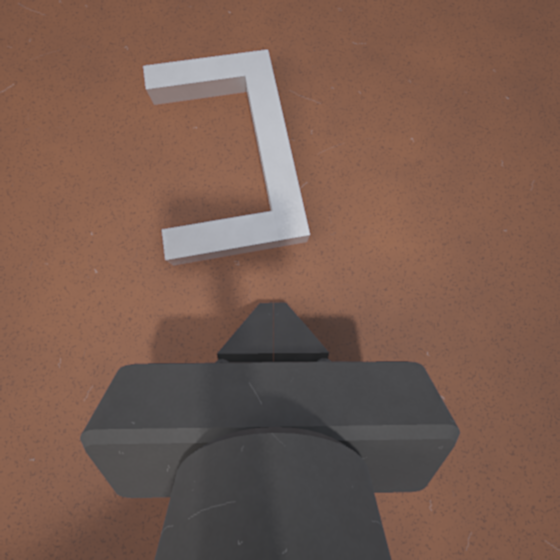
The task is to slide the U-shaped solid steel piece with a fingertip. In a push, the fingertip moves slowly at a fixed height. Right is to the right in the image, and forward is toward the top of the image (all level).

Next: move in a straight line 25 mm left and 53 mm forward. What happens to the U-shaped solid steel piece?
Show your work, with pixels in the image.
The push goes from (273, 308) to (227, 209).
In the image, it goes mostly up.
The center of mass is at (241, 148).
The push's line passes left of the center of mass.
Pushing up, left of the center of mass, turns it clockwise.
Answer: It slides, and turns clockwise by about 10° (seen from above).
